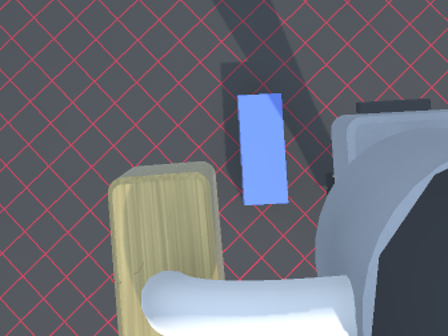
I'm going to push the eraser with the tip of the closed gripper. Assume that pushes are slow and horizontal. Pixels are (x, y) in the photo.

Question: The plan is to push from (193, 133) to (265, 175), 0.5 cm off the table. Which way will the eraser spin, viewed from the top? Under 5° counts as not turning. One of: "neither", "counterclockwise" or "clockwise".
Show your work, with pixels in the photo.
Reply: In the photo, it goes mostly right.
The center of mass is at (261, 147).
The push's line passes below the center of mass.
Pushing right, below the center of mass, turns it counterclockwise.
Answer: counterclockwise
